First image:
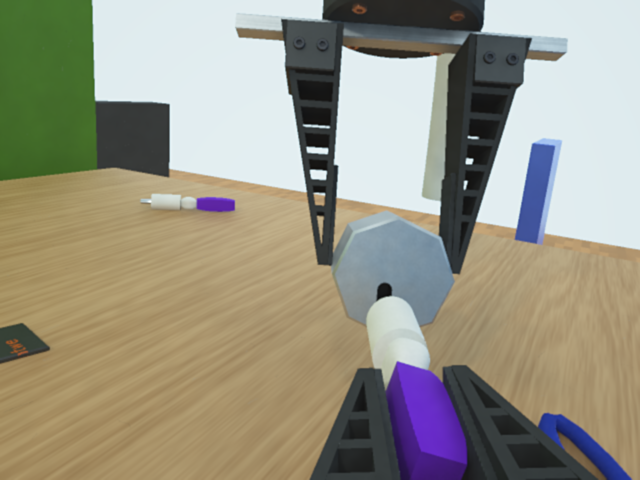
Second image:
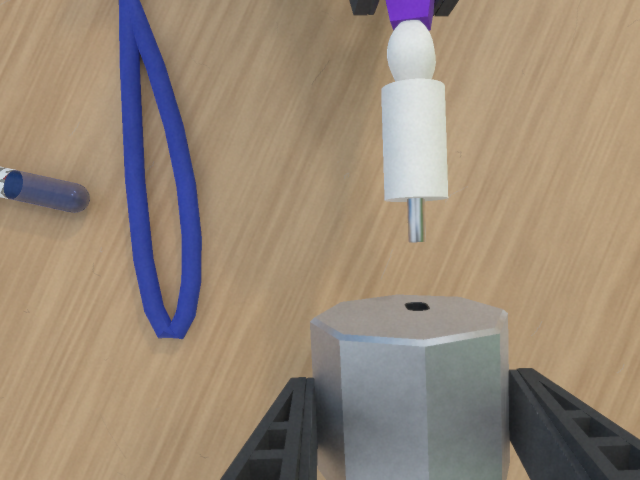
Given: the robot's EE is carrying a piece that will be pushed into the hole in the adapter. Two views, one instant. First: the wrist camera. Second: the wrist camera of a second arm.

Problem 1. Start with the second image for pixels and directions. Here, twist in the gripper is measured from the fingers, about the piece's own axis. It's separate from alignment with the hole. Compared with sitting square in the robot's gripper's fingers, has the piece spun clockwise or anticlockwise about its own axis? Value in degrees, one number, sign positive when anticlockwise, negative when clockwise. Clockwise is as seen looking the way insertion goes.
-20

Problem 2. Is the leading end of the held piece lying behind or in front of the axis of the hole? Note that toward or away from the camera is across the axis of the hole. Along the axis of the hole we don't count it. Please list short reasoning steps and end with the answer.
The second image: leading end at (417, 242), hole at (417, 306)
The first image: leading end at (386, 309), hole at (384, 295)
Let g be the gap along the axis, d the offset away from the second image's camera, and s the offset to the right in the second image
s ≈ 0.5 mm
In the second image it looks 13.9 mm out along the axis: 0.97 g + 0.22 d = 13.9
In the first image it looks 4.0 mm out along the axis: 0.24 g + 0.72 d - 0.65 s = 4.0
Solving: g = 14.0 mm, d = 1.3 mm
So: Behind

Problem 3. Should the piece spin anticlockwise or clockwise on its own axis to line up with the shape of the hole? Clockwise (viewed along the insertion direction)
Anticlockwise

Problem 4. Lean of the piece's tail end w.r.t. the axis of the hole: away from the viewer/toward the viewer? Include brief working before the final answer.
If it were straight, the piece would be seen about 84° from end-on
It's seen about 90° from end-on
Its tail end leans 90 - 84 = 6° away from the viewer, so its leading end points toward the viewer
So: Away
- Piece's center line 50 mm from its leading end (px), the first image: (409, 387)
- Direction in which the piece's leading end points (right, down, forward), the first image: [0.01, -0.22, 0.98]
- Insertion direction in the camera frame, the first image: [-0.01, -0.11, 0.99]
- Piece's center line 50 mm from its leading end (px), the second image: (410, 14)
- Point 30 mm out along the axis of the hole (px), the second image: (412, 168)
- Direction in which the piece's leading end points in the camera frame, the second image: [0.03, 1.00, -0.01]
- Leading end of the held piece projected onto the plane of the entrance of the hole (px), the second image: (419, 304)
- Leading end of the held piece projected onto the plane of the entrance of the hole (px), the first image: (381, 299)

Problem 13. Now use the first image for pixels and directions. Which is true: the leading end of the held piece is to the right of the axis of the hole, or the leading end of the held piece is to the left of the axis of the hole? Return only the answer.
Left

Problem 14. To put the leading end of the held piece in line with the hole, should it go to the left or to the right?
Right
